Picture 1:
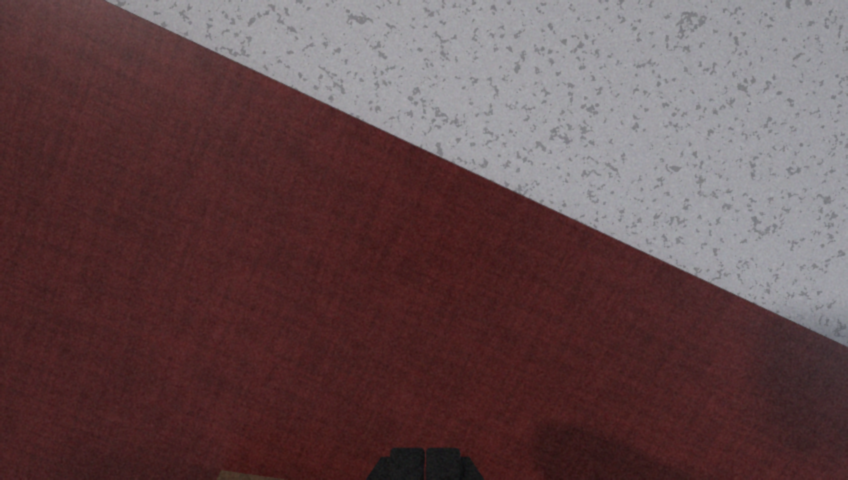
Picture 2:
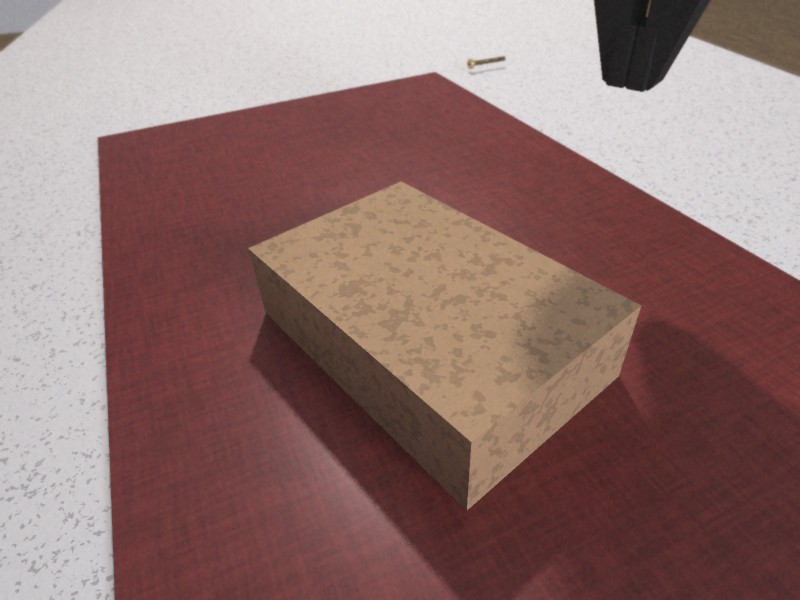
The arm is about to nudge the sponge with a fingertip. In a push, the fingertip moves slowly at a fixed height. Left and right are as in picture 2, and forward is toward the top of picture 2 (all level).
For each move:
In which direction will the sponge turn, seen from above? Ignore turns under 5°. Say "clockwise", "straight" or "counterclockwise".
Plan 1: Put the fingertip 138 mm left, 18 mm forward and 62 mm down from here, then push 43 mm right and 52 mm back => straight
